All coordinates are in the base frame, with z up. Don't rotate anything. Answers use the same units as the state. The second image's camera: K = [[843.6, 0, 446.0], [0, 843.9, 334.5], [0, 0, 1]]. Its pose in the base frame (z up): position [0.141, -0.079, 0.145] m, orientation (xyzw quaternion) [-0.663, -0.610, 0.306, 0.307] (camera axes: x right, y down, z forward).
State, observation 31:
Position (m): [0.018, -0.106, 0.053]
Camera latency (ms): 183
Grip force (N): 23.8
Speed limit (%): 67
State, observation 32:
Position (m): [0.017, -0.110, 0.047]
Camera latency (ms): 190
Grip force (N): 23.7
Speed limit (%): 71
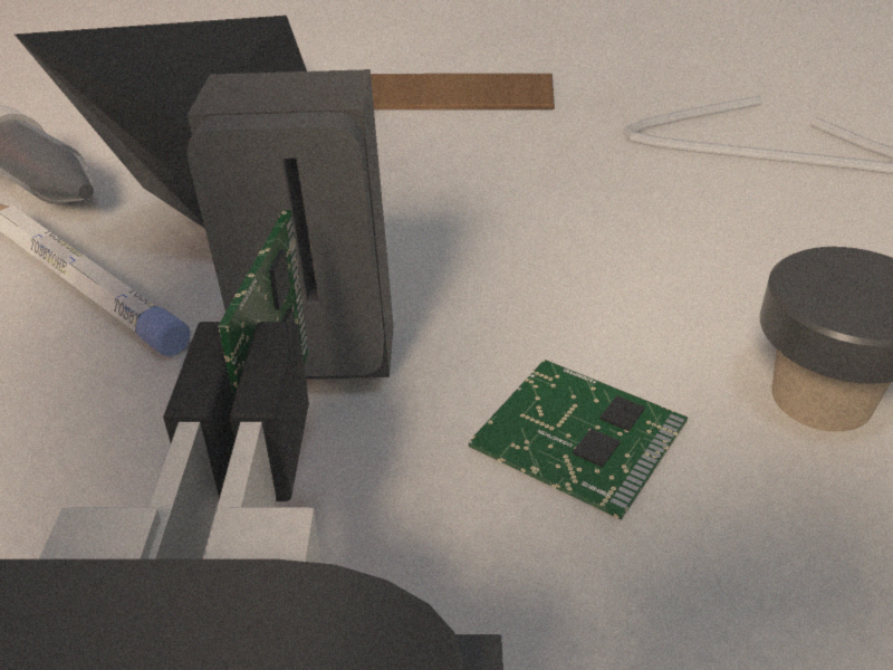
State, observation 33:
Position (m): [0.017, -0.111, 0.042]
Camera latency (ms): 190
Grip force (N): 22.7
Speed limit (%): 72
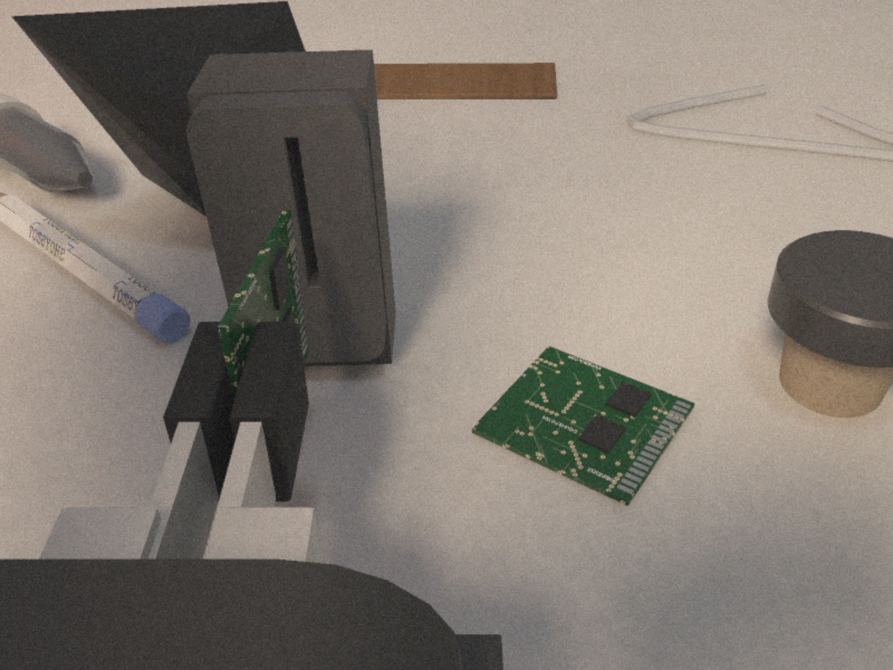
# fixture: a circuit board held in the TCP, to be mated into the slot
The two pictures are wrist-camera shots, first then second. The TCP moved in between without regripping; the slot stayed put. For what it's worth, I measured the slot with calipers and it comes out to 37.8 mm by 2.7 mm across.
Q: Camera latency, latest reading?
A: 190 ms
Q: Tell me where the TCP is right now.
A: [0.017, -0.111, 0.042]
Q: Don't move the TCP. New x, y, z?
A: [0.017, -0.111, 0.042]
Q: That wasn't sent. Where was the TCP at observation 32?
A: [0.017, -0.110, 0.047]
